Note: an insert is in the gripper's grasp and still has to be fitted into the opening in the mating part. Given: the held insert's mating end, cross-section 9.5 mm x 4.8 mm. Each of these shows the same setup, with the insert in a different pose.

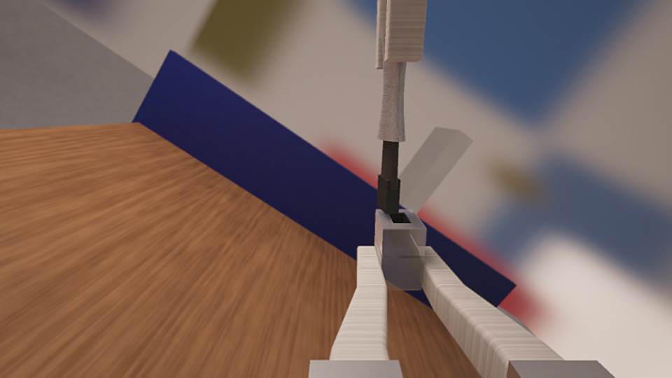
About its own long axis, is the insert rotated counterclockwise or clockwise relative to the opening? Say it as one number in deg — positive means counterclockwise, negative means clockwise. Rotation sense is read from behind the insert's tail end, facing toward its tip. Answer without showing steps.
12

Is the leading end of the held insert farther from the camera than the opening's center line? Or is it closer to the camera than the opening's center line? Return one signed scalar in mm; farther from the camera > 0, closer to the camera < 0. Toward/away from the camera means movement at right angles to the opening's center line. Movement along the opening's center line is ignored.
2
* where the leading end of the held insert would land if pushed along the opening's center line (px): (387,215)
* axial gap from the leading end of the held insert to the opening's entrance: 2 mm

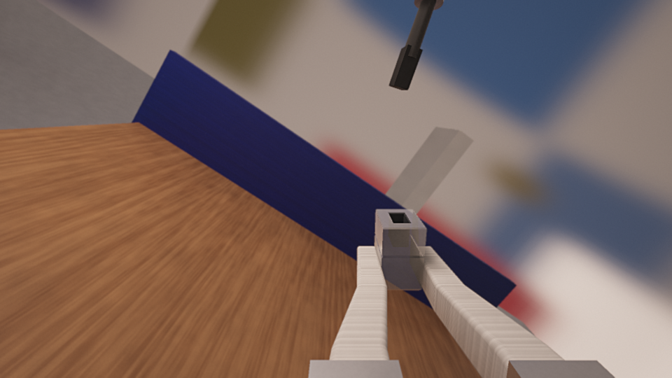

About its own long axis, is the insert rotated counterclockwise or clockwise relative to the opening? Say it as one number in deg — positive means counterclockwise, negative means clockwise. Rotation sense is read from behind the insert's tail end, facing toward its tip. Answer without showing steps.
1

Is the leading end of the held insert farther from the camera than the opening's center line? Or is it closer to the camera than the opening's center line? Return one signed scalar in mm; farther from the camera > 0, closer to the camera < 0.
-1
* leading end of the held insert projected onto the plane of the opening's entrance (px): (391,217)
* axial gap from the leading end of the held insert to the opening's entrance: 44 mm

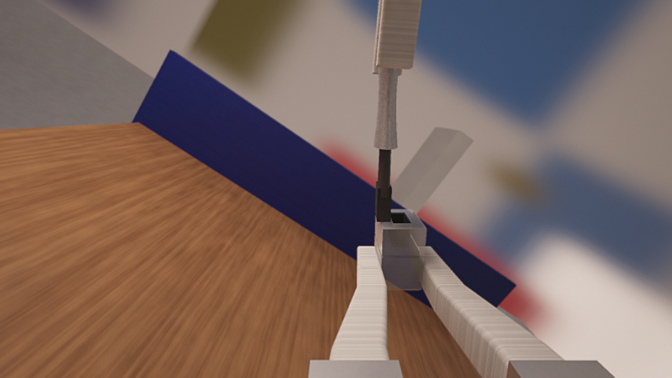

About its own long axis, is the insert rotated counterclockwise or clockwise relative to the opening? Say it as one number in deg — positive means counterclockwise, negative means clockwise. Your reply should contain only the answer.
-4

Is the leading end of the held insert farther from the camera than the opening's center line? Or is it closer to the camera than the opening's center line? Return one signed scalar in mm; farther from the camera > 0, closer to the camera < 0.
-1
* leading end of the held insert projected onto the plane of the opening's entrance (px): (382,217)
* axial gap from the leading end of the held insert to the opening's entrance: 0 mm

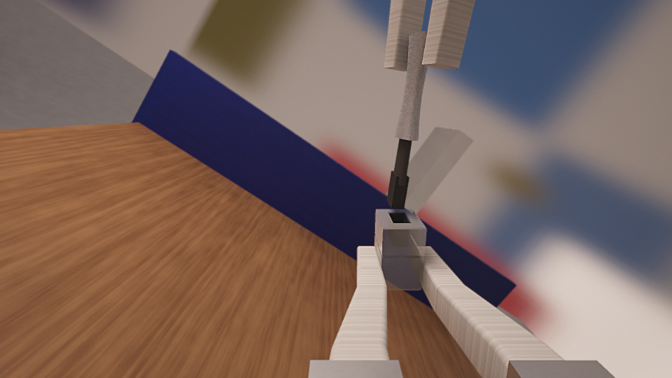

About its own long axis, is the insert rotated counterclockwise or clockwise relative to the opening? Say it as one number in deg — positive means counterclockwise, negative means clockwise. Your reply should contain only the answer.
1

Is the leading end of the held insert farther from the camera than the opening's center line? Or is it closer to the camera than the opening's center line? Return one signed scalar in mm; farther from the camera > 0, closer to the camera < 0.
8
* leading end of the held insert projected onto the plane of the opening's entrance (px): (394,210)
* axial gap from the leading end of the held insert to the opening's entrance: 2 mm
